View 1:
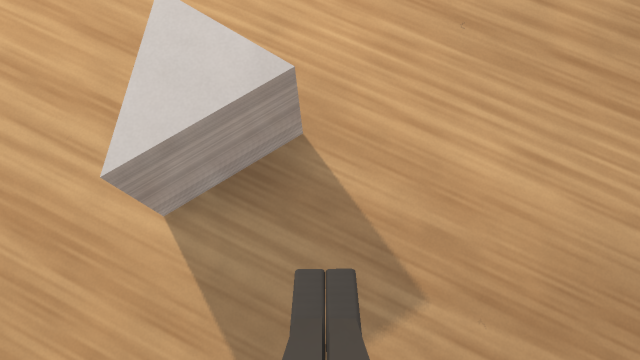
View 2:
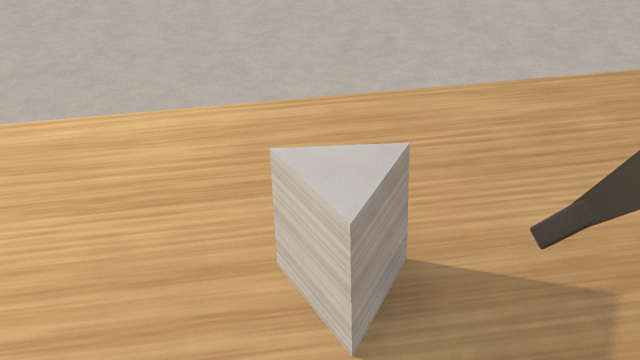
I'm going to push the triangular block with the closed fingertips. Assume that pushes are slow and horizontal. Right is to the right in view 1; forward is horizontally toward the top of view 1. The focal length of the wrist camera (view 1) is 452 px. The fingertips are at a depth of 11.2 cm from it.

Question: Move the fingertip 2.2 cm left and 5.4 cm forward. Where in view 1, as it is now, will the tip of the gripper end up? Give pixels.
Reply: (245, 82)

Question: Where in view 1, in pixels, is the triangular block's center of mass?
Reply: (207, 110)

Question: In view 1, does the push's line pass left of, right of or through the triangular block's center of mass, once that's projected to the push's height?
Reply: Right of it

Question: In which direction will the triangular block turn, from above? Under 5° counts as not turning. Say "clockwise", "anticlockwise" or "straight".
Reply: anticlockwise

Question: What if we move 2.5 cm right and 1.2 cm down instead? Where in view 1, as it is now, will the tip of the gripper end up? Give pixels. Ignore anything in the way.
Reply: (418, 282)
